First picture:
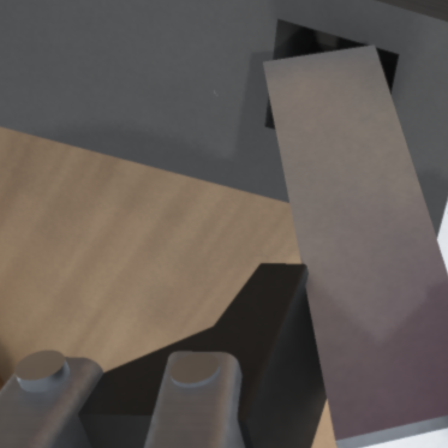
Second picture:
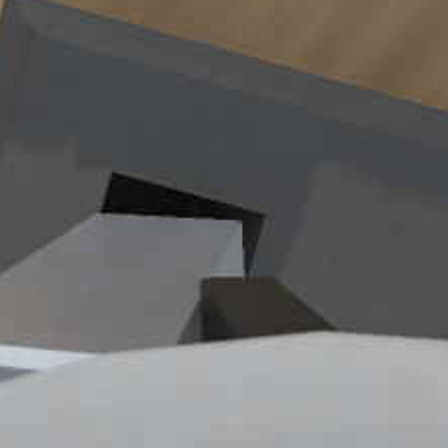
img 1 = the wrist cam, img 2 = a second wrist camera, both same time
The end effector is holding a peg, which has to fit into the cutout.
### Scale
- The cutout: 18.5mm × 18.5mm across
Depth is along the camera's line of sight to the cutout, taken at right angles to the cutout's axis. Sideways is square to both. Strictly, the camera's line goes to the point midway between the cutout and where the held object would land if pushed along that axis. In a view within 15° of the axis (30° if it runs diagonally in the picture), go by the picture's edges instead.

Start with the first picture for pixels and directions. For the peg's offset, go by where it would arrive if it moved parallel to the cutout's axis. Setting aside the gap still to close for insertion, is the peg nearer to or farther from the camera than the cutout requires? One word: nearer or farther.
nearer
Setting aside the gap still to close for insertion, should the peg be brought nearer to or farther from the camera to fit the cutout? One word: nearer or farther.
farther
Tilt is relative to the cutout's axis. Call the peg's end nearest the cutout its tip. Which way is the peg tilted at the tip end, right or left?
Left
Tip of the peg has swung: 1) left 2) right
1
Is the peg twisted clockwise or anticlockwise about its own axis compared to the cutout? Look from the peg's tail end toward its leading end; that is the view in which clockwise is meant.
anticlockwise
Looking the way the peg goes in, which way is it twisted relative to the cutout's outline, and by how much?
Counterclockwise, 17°
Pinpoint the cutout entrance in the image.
x=330, y=91
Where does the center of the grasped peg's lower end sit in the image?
x=327, y=96
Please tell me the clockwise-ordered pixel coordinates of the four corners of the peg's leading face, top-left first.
x=269, y=62, x=368, y=47, x=379, y=126, x=288, y=141
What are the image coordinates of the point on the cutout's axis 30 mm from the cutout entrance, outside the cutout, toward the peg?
x=282, y=191
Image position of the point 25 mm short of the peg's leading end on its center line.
x=354, y=203
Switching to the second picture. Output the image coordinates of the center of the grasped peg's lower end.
x=170, y=290
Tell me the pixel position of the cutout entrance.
x=167, y=269
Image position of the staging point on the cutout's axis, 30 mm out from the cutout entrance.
x=240, y=389
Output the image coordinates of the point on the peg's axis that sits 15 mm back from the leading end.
x=153, y=316
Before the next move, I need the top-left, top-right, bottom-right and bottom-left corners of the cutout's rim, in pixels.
x=111, y=171, x=265, y=214, x=223, y=367, x=69, y=324
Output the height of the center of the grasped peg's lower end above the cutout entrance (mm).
4
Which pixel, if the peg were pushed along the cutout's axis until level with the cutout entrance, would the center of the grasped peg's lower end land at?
x=163, y=278
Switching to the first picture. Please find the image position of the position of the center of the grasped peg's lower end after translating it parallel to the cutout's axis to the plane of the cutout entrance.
x=332, y=85
